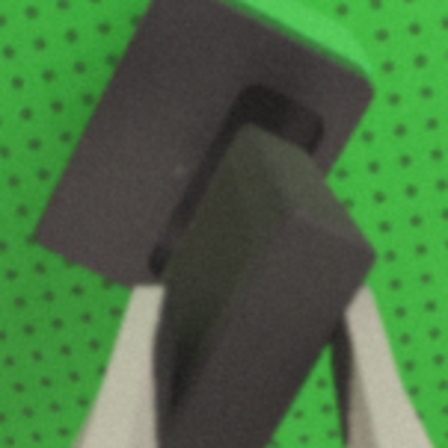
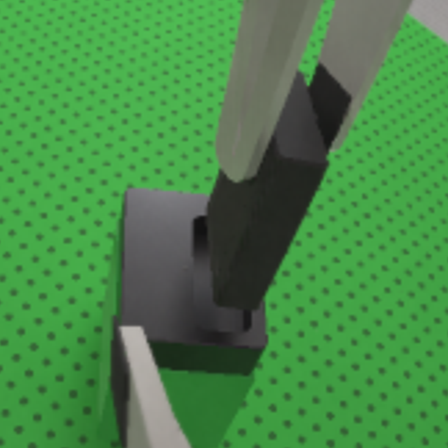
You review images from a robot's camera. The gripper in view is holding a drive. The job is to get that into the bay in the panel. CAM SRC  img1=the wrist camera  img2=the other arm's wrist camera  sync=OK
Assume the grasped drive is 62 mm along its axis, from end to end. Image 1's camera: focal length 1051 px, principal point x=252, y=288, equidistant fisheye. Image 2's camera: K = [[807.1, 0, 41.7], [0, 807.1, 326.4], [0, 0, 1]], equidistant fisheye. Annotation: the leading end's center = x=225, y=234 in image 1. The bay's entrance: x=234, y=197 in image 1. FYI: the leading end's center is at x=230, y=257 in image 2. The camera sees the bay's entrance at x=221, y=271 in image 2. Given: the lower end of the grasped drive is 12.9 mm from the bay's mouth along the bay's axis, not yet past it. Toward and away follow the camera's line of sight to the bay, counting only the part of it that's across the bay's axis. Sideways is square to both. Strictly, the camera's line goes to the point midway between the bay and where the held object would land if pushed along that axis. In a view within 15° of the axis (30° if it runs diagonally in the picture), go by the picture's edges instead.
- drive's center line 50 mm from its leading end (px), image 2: x=279, y=141
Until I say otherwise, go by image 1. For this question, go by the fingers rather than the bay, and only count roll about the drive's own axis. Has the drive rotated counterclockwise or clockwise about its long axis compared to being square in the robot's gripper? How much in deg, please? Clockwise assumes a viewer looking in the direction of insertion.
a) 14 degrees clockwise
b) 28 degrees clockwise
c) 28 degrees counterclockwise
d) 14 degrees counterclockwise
b
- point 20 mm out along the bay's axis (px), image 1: x=232, y=229
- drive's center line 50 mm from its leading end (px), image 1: x=253, y=330
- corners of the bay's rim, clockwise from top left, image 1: x=248, y=76, x=333, y=121, x=221, y=311, x=140, y=271
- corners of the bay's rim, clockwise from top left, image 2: x=191, y=214, x=244, y=220, x=253, y=334, x=194, y=329
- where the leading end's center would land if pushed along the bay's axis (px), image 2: x=222, y=280
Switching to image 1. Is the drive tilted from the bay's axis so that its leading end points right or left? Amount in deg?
left, 6 degrees
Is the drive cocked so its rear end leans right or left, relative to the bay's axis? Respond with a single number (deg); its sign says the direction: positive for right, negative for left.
6
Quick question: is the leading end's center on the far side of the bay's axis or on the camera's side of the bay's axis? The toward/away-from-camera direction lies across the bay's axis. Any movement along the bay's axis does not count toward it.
far side
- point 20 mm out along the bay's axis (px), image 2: x=234, y=235
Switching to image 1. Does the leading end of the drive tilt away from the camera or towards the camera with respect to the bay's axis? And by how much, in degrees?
away, 3 degrees
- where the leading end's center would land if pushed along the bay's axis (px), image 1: x=227, y=213
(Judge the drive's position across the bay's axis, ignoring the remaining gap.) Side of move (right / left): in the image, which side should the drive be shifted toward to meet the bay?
Right
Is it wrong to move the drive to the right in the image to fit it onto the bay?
No
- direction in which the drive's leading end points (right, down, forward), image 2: [-0.10, 0.59, 0.80]
